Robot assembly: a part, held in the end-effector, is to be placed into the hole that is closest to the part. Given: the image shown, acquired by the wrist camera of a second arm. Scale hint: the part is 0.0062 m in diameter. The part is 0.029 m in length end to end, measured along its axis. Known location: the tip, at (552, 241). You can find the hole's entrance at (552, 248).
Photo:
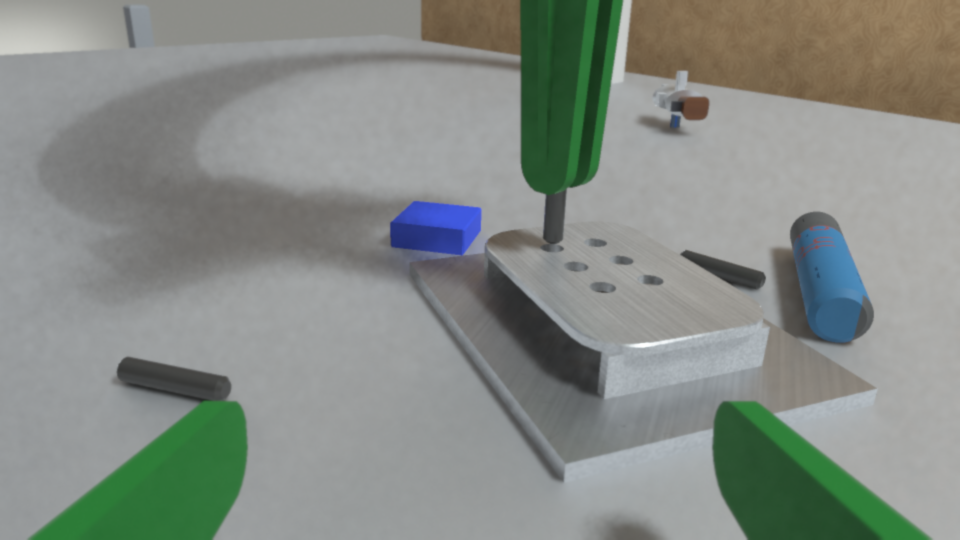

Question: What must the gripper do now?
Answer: It's lined up and straight, so slide it straight in.
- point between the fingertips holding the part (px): (558, 188)
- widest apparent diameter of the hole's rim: 24 px
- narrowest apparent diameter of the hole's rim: 9 px
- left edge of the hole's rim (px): (540, 247)
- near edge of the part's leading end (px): (552, 244)
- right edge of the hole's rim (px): (563, 248)
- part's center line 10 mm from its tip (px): (555, 209)
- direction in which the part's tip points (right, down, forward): [-0.03, 0.92, 0.40]
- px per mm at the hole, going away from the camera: 1.2
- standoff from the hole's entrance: 2 mm
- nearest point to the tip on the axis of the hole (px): (552, 241)
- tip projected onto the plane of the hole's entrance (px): (552, 248)
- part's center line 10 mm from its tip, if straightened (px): (554, 209)
